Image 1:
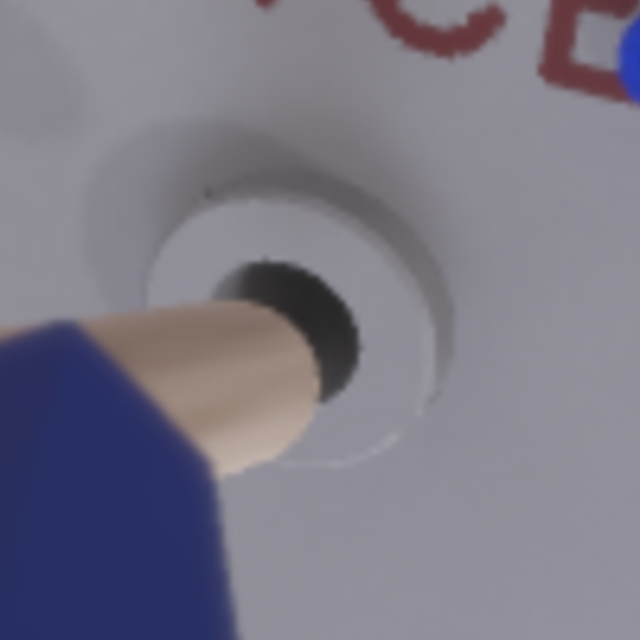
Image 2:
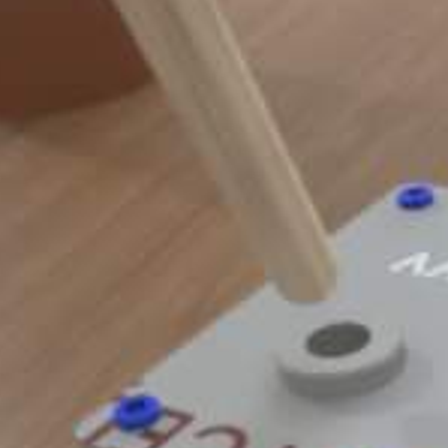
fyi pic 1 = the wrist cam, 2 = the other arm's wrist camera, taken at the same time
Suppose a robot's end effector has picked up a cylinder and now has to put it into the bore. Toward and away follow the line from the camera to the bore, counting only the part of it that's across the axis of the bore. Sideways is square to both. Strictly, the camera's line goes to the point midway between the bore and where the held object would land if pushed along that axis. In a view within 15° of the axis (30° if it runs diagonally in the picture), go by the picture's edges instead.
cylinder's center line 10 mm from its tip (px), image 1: (175, 396)
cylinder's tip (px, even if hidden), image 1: (258, 376)
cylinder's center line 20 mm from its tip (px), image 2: (239, 143)
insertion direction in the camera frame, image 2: [0.13, 0.80, 0.58]
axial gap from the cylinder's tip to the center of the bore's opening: 6 mm

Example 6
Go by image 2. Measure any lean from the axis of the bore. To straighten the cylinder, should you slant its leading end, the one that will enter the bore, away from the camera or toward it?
toward

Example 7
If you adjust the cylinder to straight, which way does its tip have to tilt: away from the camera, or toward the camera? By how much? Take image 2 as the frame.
Toward the camera, 15 degrees
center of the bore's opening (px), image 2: (338, 339)

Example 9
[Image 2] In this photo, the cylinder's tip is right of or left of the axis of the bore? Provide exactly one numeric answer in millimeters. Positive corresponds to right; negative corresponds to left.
-1
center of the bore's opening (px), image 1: (282, 334)

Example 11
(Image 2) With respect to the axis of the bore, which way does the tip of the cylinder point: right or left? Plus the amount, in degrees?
12 degrees right
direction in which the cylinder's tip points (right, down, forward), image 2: [0.29, 0.57, 0.77]
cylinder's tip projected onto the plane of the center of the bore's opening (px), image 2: (326, 341)
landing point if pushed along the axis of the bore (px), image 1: (306, 326)
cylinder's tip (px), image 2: (316, 294)
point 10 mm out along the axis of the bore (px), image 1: (193, 423)
